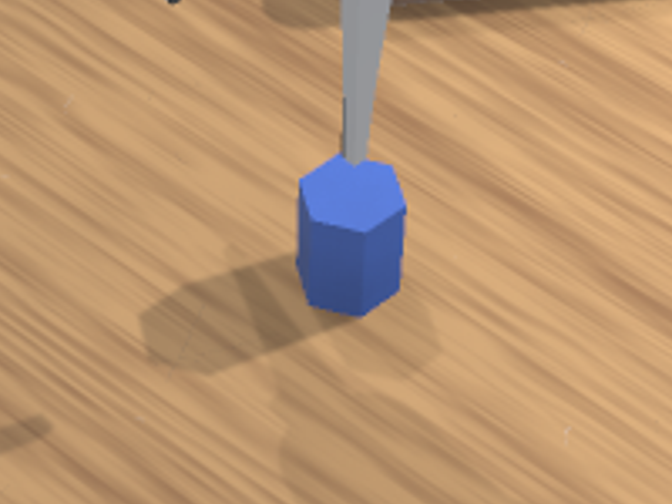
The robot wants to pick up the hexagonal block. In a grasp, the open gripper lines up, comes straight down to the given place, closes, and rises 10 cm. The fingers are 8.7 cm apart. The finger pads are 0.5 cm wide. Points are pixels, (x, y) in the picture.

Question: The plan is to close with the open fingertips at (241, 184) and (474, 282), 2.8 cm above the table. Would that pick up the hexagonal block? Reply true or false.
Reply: true
